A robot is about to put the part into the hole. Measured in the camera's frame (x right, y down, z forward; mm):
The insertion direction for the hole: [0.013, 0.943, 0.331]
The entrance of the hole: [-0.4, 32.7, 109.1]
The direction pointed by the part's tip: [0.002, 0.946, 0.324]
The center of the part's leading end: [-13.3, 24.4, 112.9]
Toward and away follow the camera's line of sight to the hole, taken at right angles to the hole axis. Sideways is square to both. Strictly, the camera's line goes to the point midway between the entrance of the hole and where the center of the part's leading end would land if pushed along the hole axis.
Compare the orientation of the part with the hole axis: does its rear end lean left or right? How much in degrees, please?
Right, 1°
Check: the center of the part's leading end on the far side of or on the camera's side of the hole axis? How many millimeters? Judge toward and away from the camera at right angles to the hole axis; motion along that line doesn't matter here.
Far side, 7.3 mm
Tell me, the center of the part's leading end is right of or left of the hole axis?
Left
